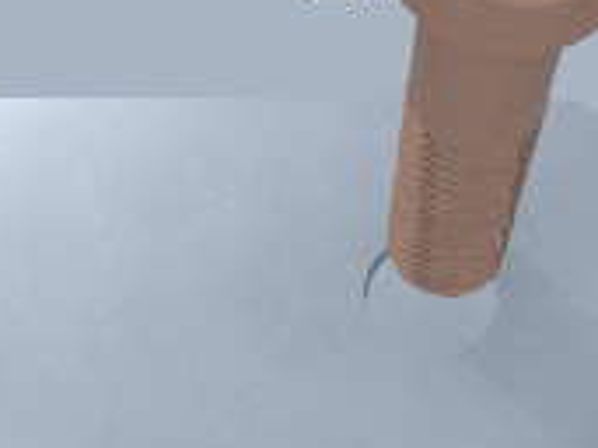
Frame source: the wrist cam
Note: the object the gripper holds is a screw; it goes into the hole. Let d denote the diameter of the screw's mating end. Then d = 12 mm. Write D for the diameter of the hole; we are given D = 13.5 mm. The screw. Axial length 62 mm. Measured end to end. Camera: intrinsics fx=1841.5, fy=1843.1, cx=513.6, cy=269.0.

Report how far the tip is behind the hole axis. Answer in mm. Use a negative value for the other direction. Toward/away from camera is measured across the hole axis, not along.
4

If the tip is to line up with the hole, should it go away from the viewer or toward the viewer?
Toward

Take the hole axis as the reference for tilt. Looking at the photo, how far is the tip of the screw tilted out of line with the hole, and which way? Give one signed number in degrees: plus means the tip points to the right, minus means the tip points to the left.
-7°

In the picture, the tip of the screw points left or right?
left
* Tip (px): (446,244)
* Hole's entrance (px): (431,292)
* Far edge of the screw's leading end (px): (440,191)
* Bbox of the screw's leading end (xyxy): [388, 191, 503, 297]
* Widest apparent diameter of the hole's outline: 135 px
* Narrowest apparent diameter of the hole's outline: 125 px
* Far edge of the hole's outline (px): (425,230)
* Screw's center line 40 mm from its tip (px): (488,40)
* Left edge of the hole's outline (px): (364,299)
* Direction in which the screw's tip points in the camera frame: [-0.12, 0.39, 0.91]
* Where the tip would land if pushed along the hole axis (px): (447,256)
